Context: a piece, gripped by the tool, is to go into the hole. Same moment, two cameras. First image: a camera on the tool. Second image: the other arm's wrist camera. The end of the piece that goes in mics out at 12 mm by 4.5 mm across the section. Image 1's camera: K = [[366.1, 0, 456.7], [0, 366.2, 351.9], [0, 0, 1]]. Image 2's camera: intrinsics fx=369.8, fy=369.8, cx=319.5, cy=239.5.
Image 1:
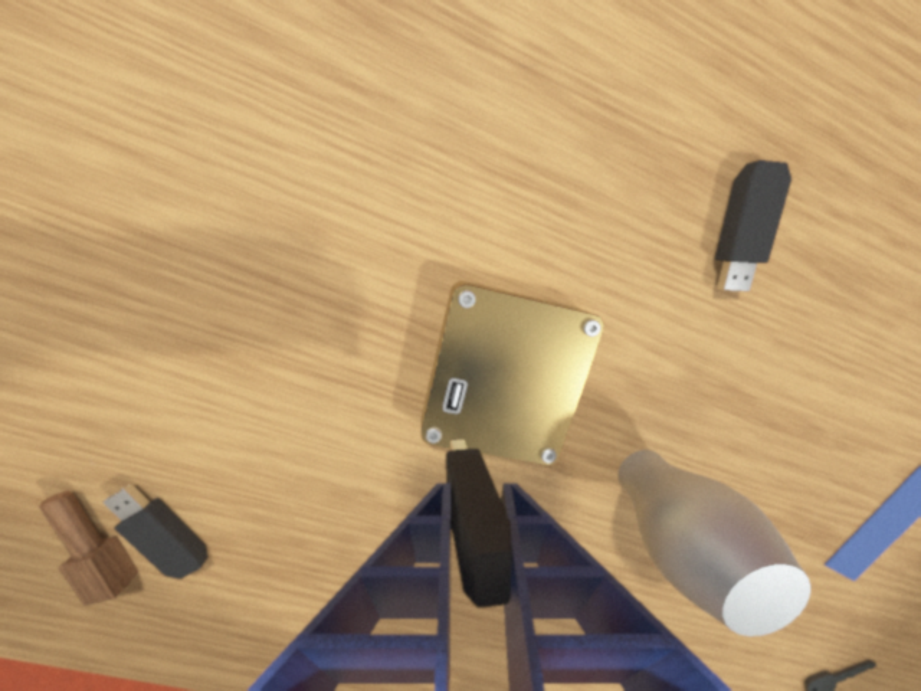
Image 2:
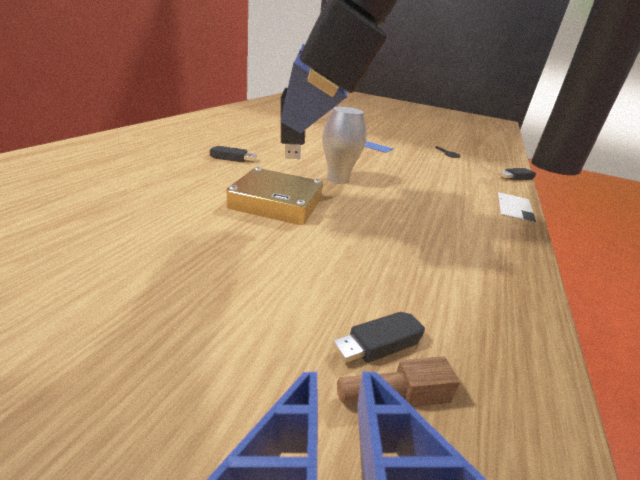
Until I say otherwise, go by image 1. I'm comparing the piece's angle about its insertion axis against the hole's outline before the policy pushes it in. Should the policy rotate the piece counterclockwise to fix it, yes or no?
No.
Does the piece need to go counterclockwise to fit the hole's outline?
No
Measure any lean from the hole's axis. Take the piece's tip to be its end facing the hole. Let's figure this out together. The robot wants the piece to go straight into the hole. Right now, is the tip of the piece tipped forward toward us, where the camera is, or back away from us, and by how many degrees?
Back away from us, 3 degrees.
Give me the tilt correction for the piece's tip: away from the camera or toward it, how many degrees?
Toward the camera, 3°
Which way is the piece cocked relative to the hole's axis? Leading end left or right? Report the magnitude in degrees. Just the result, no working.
left, 4°
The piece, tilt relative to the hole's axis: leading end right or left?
left
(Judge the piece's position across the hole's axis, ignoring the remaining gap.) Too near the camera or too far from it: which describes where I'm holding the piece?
Too far from it.
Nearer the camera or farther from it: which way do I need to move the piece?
Nearer the camera.
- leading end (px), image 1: [457, 456]
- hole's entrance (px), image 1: [454, 396]
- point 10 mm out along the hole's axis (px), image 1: [456, 406]
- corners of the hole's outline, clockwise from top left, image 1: [452, 381], [464, 383], [457, 411], [445, 408]
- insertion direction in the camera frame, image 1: [-0.08, -0.27, 0.96]
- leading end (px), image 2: [292, 158]
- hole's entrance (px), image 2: [280, 196]
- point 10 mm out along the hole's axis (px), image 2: [281, 185]
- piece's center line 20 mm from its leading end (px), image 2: [293, 132]
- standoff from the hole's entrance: 0.0338 m
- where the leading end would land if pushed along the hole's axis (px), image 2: [289, 198]
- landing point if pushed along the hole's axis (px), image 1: [451, 412]
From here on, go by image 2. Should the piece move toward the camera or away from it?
away
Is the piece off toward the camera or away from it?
toward
